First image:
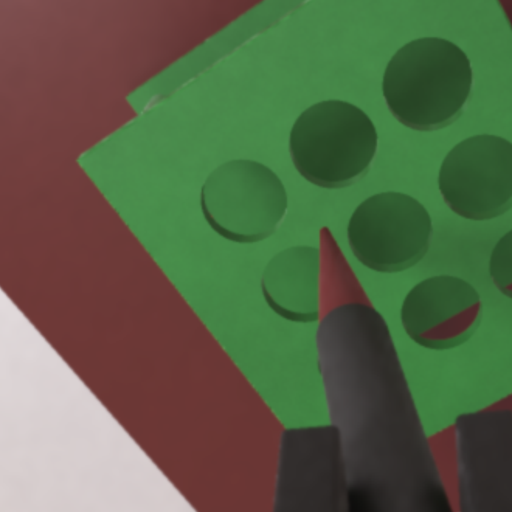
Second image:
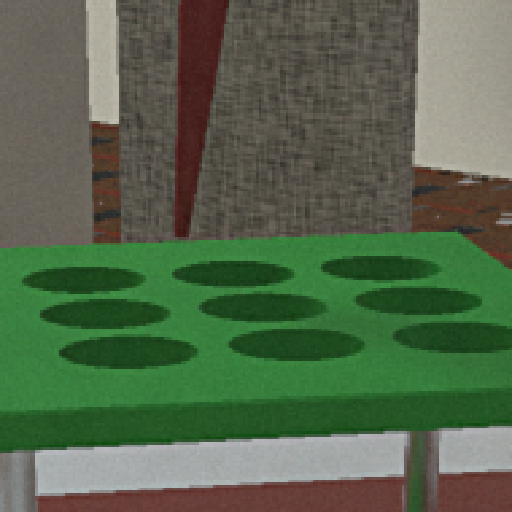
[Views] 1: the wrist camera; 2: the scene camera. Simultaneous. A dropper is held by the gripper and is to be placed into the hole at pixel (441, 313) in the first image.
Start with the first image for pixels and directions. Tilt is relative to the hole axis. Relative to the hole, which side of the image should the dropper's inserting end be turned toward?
Right
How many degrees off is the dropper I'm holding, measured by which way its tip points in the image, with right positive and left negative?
-6°
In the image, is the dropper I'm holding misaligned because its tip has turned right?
No
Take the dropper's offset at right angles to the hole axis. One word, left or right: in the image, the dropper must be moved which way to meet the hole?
right
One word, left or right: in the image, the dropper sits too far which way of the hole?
left
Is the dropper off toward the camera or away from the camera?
toward the camera
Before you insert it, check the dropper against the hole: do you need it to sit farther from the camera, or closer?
Farther
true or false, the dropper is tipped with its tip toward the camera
false
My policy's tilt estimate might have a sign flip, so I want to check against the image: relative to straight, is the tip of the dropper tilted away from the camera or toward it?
The tip is tilted away from the camera.
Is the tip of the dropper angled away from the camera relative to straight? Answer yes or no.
yes
